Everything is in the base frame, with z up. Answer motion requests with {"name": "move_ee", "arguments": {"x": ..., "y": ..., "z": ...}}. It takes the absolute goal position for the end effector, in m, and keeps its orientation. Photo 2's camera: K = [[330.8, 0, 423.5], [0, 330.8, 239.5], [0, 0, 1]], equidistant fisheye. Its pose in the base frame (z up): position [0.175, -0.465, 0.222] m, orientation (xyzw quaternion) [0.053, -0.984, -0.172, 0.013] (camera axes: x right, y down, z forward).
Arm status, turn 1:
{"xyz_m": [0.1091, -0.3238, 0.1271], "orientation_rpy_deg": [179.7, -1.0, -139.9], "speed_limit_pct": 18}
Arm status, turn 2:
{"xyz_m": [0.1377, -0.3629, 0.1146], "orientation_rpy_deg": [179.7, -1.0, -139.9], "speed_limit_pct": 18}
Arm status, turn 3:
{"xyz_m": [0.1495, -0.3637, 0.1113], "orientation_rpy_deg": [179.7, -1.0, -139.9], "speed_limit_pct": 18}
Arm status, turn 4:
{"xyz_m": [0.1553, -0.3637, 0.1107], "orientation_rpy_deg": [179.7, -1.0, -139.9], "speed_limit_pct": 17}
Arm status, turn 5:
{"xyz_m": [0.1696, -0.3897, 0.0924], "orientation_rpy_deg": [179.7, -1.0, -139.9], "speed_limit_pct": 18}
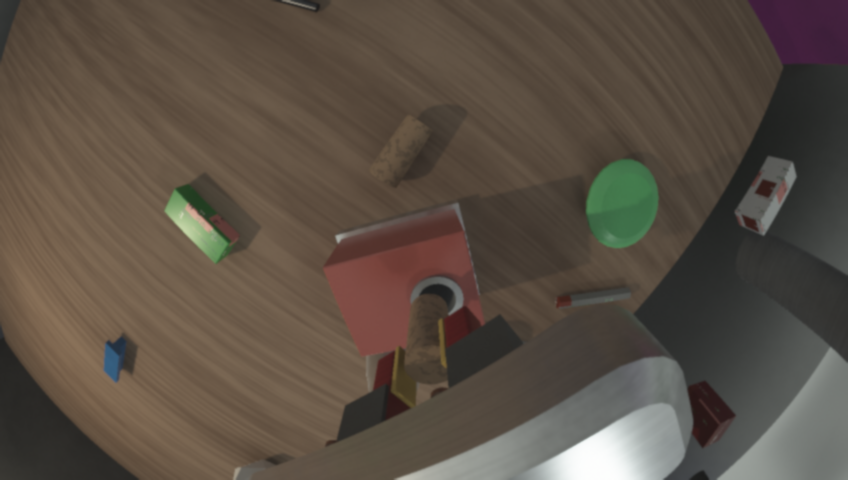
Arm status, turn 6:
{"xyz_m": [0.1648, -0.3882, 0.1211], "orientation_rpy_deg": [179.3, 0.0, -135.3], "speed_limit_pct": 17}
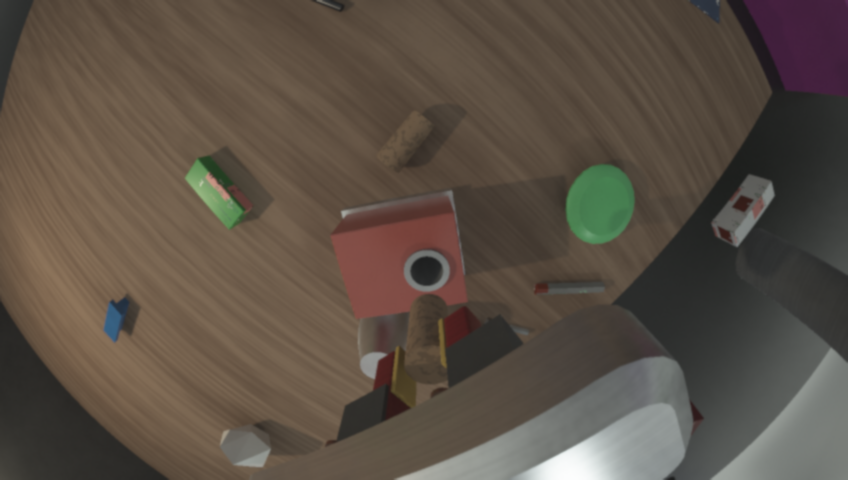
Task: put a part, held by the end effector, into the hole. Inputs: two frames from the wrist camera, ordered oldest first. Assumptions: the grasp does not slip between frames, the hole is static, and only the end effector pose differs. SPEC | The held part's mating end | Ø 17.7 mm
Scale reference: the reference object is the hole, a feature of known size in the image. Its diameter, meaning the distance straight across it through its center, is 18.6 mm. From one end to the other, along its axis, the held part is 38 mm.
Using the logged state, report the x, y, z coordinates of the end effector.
[0.1648, -0.3882, 0.1211]
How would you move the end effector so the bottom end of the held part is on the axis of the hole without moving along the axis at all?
{"name": "move_ee", "arguments": {"x": 0.1651, "y": -0.3881, "z": 0.1211}}
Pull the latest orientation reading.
[179.3, 0.0, -135.3]
